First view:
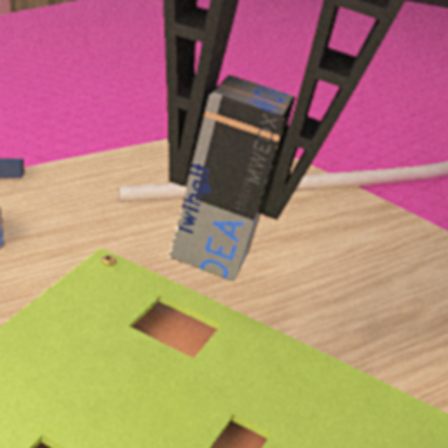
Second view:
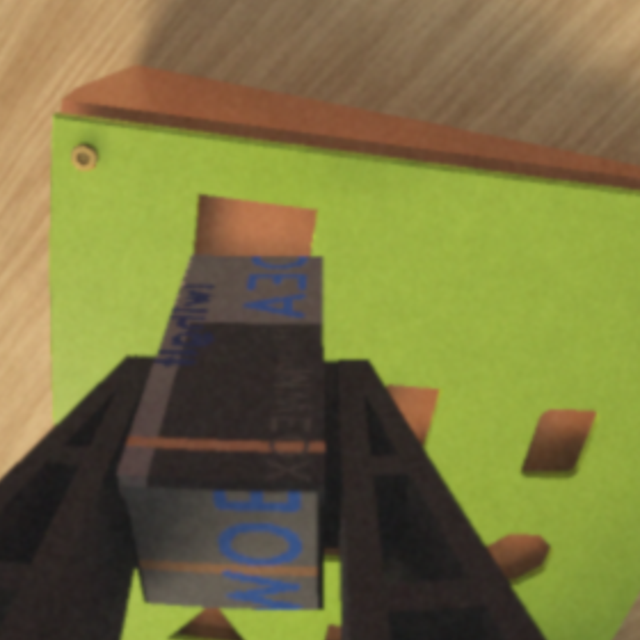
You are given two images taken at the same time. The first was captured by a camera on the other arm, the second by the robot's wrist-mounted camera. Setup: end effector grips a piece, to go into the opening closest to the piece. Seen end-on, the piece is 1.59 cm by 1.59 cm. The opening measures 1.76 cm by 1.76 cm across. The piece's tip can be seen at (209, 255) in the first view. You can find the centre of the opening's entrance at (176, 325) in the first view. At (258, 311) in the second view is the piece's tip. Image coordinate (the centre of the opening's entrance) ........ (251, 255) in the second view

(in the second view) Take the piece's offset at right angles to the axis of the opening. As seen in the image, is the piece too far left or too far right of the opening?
Too far right
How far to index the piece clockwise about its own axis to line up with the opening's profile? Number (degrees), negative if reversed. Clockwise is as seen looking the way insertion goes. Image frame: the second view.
8
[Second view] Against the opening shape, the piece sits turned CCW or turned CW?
CCW
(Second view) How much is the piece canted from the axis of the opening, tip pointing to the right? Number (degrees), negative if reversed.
0
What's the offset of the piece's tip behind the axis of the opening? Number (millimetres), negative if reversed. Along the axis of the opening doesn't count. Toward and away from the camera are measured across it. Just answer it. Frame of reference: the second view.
-2.6
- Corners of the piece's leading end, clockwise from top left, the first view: (188, 231), (246, 252), (231, 281), (171, 258)
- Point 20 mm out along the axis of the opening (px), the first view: (196, 256)
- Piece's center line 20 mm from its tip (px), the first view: (231, 179)
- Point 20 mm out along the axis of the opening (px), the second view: (238, 324)
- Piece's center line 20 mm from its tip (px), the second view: (245, 407)
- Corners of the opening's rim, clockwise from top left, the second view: (197, 193), (318, 209), (302, 314), (188, 298)
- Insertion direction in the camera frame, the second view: [0.00, -0.29, 0.96]
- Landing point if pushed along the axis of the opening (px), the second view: (268, 243)
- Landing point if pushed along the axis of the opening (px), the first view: (188, 324)
